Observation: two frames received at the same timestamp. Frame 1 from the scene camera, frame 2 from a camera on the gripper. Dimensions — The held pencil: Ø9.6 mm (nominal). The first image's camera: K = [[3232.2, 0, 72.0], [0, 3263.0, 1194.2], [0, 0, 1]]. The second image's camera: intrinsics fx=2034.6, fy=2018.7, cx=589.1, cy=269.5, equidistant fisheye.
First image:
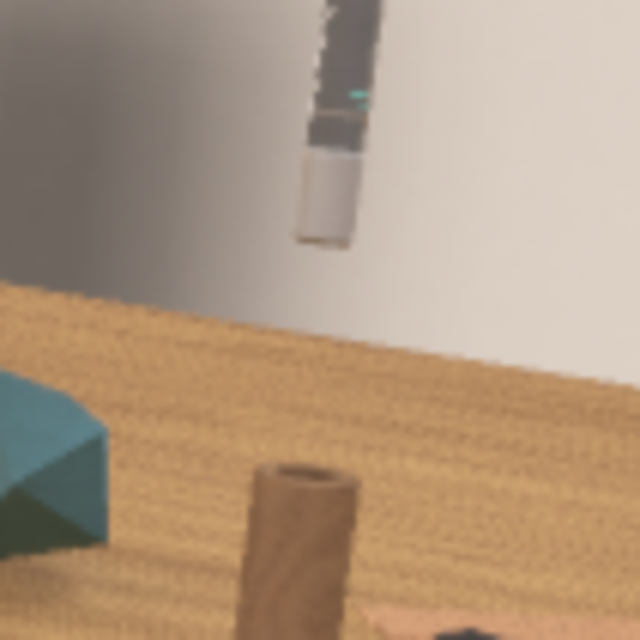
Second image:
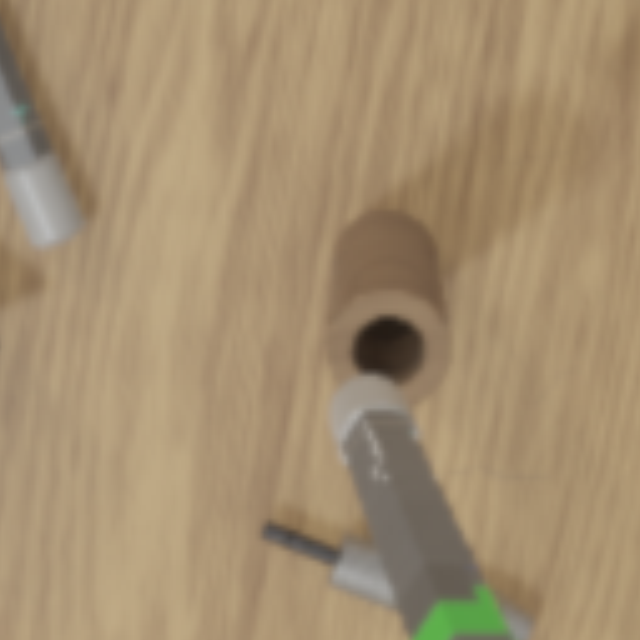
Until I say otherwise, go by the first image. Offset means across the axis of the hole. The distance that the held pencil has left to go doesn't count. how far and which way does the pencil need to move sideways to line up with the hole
2 mm right
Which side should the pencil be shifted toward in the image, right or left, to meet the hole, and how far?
Right, 2 mm
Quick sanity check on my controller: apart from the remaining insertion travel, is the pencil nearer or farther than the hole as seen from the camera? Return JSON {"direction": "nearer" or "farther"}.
{"direction": "nearer"}
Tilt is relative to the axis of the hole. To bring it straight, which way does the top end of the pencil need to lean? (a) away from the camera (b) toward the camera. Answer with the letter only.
b
